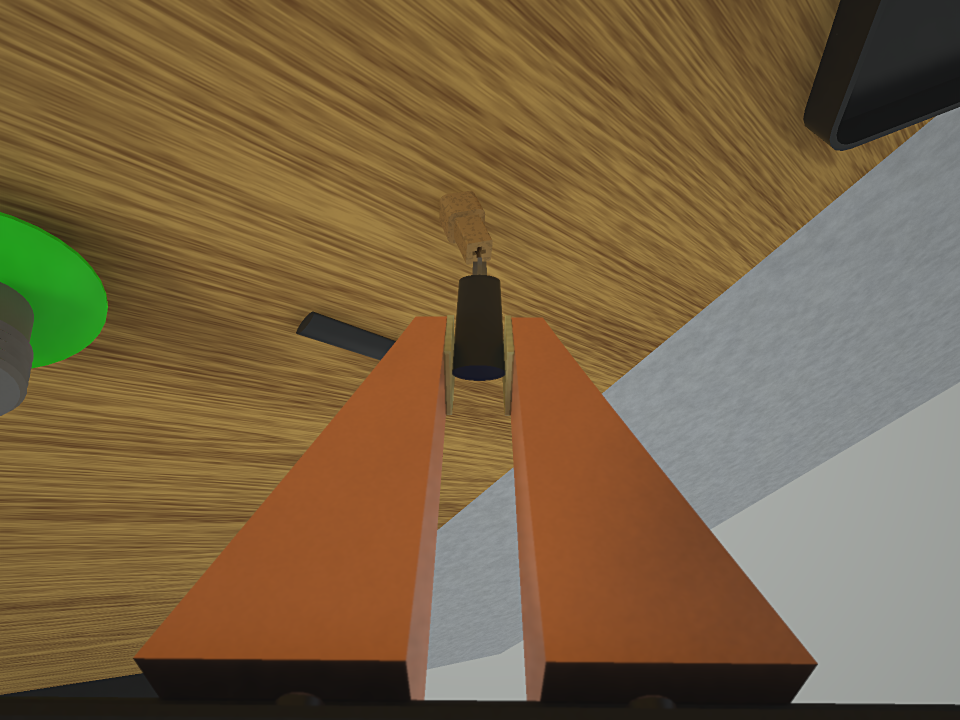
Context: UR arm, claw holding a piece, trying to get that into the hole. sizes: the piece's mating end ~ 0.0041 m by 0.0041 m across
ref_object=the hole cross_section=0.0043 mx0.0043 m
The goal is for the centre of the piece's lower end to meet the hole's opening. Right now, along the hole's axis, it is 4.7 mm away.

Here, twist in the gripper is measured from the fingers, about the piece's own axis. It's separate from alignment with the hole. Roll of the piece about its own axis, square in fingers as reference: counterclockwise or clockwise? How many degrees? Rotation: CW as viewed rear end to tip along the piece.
0 deg

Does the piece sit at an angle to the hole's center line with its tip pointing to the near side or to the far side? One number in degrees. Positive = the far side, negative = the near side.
23

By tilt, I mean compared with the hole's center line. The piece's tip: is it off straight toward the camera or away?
Away, by 23°.

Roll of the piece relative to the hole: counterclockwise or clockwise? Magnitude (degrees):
0 deg

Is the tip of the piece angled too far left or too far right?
Too far right

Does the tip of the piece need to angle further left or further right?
Further left
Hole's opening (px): (479, 252)
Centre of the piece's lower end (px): (479, 263)
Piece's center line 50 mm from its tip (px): (478, 357)
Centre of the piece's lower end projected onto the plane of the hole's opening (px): (474, 253)
